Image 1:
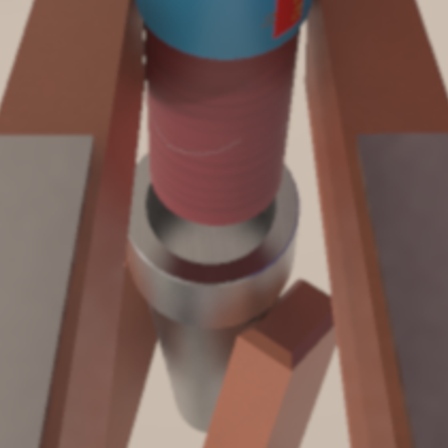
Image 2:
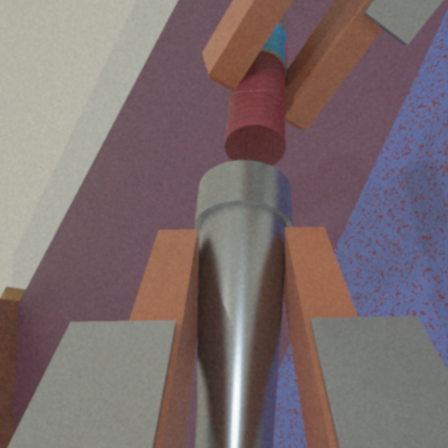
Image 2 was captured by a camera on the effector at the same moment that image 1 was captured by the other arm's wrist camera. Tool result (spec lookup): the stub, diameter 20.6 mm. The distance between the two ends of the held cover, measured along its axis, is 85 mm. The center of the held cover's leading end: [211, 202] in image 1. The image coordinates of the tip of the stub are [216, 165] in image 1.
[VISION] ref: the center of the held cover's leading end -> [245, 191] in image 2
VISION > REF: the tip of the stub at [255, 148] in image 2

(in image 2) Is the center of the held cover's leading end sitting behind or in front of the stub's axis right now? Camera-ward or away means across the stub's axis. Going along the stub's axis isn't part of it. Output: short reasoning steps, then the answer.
Image 2: leading end at [245, 191], stub at [255, 148]
Image 1: leading end at [211, 202], stub at [216, 165]
Let g be the gap along the axis, d the offset away from image 2's camera, and s the offset to the right in image 2
s ≈ -2.5 mm
In image 2 it looks 13.9 mm out along the axis: 0.7 g + 0.72 d + 0.01 s = 13.9
In image 1 it looks 6.0 mm out along the axis: 0.53 g - 0.72 d + 0.44 s = 6.0
Solving: g = 17.1 mm, d = 2.7 mm
Answer: behind
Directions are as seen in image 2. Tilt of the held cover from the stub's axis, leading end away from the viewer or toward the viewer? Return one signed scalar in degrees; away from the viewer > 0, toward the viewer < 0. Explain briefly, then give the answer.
Leading end at [245, 191]
50 mm back along its center line: [238, 339]
If it were straight, that would be at [236, 337]
The difference has a component of 1.6 px away from the viewer
At about 1.59 px/mm, that's 1.6 / 1.59 = 1.0 mm
Its rear end leans asin(1.0 / 50) = 1° that way, so its leading end points toward the viewer
Answer: -1
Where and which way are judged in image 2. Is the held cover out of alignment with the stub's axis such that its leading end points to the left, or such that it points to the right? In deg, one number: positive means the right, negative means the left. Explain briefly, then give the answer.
Leading end at [245, 191]
50 mm back along its center line: [238, 339]
If it were straight, that would be at [236, 337]
The difference has a component of 2.3 px to the right
At about 3.85 px/mm, that's 2.3 / 3.85 = 0.6 mm
Its rear end leans asin(0.6 / 50) = 1° that way, so its leading end points to the left
Answer: -1
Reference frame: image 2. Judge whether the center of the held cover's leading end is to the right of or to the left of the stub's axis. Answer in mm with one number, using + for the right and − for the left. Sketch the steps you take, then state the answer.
Leading end at [245, 191], stub at [255, 148]
Gap along the axis ≈ 17.1 mm
Pushed straight on, it lands at [247, 153]
Its miss has a component of 7.3 px to the left
Scale that way ≈ 2.95 px/mm
Offset = 7.3 / 2.95 = 2.5 mm
Answer: -2.5
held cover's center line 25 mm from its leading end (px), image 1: [211, 271]
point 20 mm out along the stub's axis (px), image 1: [213, 231]
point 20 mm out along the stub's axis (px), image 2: [252, 193]
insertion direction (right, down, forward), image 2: [0.06, -0.80, 0.60]
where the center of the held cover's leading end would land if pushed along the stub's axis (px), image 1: [213, 145]
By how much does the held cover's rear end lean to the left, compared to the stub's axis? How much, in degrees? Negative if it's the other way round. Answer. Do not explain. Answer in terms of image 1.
-1
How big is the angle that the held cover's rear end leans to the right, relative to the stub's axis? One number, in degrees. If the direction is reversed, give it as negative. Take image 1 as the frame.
1
